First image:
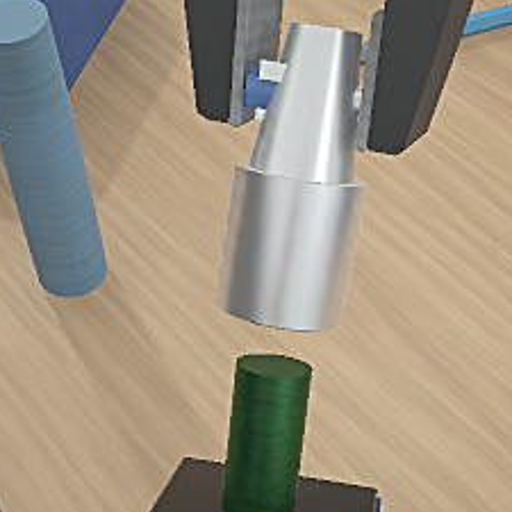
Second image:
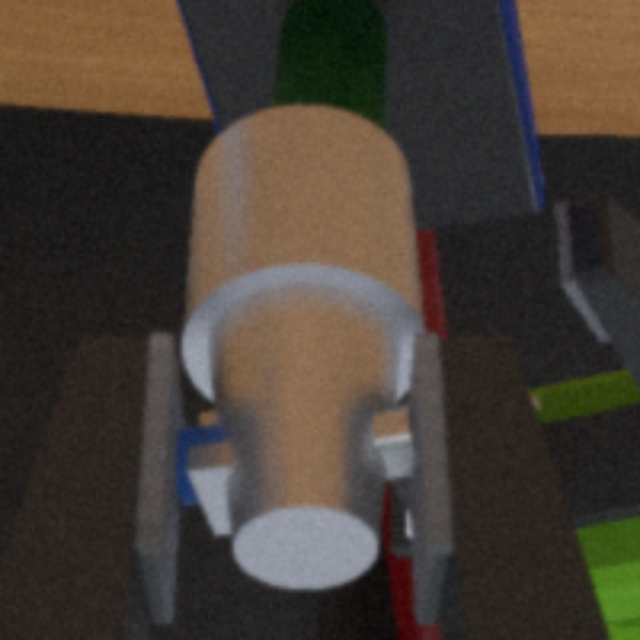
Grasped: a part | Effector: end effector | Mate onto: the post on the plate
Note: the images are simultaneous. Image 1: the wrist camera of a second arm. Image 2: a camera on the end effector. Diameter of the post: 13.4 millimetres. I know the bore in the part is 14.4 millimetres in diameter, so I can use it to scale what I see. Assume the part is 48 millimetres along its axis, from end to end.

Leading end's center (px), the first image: (277, 311)
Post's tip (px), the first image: (274, 364)
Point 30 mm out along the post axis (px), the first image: (294, 192)
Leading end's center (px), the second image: (303, 187)
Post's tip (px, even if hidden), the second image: (324, 167)
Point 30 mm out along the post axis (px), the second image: (310, 359)
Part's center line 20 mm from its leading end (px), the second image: (304, 319)
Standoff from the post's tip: 8.5 mm
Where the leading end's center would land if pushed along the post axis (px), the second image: (307, 139)
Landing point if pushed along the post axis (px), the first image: (272, 357)
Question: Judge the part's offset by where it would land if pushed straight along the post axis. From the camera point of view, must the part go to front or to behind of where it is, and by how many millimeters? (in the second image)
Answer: To behind, 3.9 mm
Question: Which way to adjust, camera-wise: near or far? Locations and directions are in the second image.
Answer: Far.
